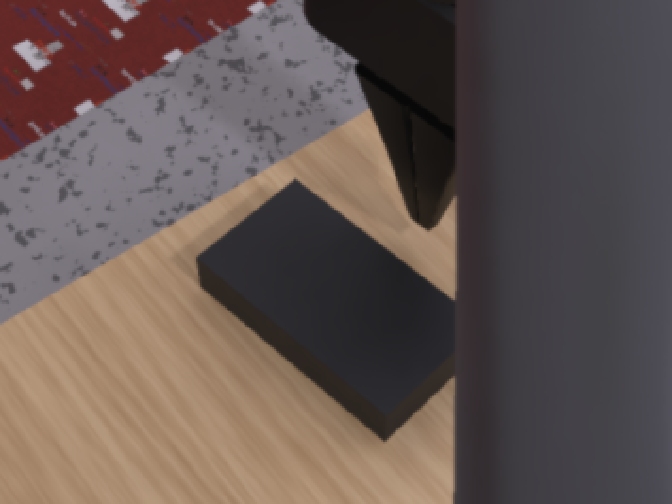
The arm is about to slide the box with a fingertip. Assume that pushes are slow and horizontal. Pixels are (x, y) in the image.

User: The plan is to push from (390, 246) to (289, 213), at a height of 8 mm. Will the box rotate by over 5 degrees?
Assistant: Yes
